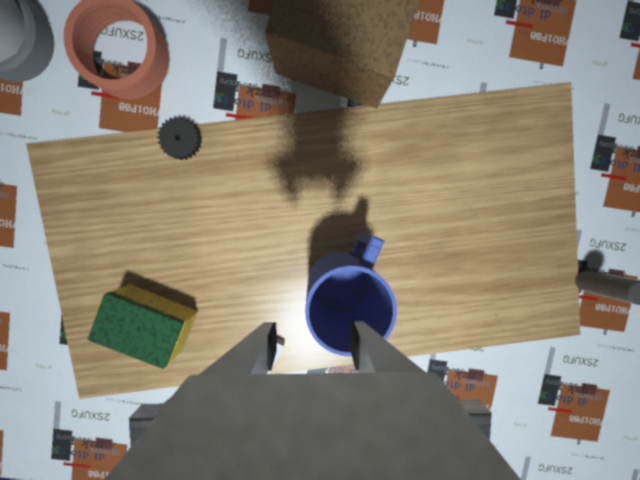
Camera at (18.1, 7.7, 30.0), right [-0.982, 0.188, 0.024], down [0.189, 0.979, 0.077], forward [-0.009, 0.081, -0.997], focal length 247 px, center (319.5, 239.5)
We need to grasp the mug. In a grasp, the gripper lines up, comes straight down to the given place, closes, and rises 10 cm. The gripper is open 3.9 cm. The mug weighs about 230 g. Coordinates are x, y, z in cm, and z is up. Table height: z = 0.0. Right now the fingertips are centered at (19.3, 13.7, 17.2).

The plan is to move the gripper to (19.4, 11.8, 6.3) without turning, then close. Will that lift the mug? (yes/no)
no

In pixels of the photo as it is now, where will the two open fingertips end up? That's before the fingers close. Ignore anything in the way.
(288, 265) and (328, 265)

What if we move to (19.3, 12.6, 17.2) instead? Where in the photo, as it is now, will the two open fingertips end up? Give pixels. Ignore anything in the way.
(272, 316) and (346, 315)

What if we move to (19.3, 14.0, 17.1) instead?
(278, 339) and (350, 338)
